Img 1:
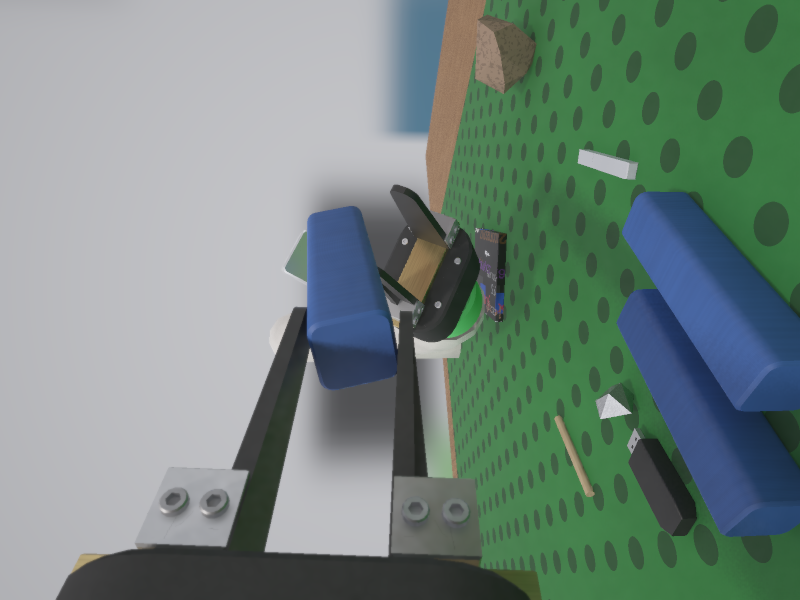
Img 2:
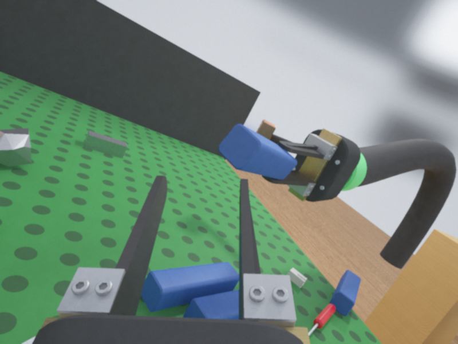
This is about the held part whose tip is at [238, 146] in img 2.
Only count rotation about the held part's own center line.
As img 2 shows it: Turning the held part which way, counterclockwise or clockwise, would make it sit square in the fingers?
Counterclockwise
